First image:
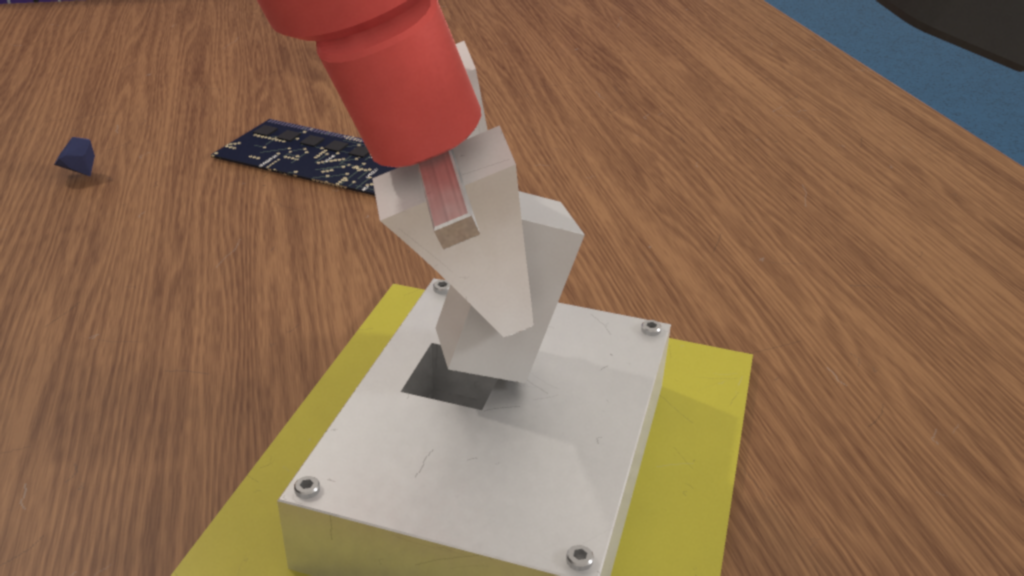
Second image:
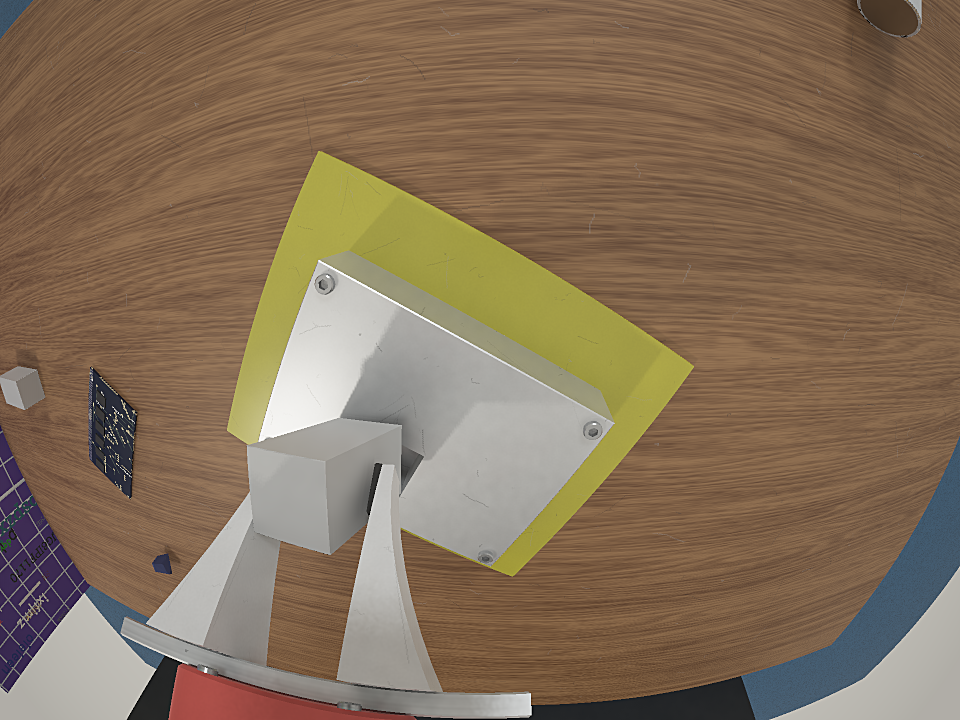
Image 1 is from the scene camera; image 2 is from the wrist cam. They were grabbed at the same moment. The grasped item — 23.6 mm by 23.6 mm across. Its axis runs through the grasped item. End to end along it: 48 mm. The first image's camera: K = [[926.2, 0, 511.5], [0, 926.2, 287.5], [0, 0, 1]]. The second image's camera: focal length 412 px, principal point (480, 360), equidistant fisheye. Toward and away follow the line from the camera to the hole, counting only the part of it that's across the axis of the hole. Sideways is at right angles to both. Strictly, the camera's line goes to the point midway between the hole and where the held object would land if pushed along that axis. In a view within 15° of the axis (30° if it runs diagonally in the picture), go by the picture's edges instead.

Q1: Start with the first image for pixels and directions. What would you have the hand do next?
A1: Swing the grasped item's back end 18.0° left and 10.0° to the near side, pivoting on its tip. Turn it 28.8° clockwise, as seen from its back end. Shift the grasped item 7.0 mm left and 2.4 mm to the near side. Then slide it straight in.

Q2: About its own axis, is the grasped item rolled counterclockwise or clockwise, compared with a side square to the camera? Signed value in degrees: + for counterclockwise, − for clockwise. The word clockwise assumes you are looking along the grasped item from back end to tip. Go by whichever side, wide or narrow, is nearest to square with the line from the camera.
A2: +20.9
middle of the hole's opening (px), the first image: (455, 374)
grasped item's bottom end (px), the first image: (479, 355)
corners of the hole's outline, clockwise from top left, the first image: (431, 342), (508, 358), (481, 410), (400, 391)
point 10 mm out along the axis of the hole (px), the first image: (455, 347)
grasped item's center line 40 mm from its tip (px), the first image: (524, 233)
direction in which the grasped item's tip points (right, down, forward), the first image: [-0.33, 0.87, 0.37]
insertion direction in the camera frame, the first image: [-0.03, 0.83, 0.55]
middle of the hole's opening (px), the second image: (379, 464)
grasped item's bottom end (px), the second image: (369, 455)
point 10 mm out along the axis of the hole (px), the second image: (371, 480)
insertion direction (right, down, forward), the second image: [0.07, -0.36, 0.93]
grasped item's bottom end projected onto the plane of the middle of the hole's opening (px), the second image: (373, 446)
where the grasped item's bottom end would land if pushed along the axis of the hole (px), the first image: (479, 369)

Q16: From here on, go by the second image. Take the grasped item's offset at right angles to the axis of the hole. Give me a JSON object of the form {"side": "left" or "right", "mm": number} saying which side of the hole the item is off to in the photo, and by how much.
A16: {"side": "left", "mm": 4.6}
